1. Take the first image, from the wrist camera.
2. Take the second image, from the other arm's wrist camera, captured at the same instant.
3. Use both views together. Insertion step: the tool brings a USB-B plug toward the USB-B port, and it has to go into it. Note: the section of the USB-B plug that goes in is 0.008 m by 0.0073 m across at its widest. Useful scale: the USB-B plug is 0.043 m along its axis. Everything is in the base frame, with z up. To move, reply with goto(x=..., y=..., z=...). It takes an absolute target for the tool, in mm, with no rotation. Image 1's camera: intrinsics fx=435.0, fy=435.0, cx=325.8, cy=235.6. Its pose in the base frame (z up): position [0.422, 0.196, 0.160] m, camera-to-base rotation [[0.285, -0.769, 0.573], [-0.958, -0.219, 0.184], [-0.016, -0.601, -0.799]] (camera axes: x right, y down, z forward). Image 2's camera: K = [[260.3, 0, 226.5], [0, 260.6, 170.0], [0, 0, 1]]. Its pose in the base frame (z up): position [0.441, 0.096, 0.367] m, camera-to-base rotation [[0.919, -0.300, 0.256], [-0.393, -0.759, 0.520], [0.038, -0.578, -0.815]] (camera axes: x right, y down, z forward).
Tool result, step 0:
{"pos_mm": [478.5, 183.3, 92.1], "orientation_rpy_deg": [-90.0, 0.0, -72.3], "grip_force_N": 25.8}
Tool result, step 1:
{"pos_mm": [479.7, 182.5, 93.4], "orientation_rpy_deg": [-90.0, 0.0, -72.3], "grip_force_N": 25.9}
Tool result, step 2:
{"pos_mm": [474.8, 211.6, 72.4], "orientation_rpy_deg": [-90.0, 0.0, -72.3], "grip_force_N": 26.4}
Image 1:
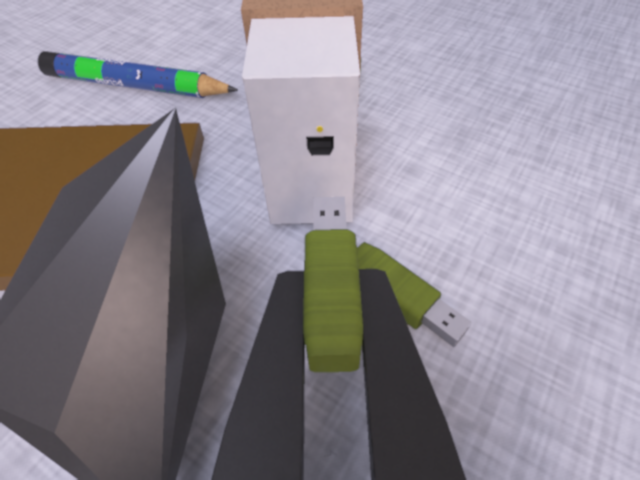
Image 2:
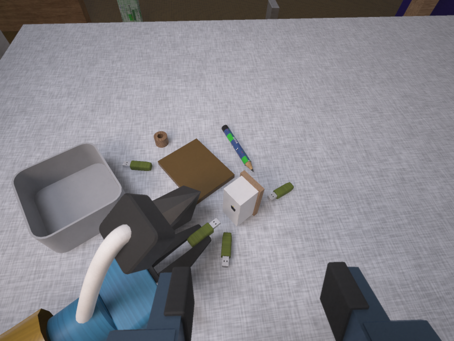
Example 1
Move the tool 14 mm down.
goto(x=474.8, y=211.6, z=58.4)
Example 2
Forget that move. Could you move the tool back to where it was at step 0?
goto(x=478.5, y=183.3, z=92.1)
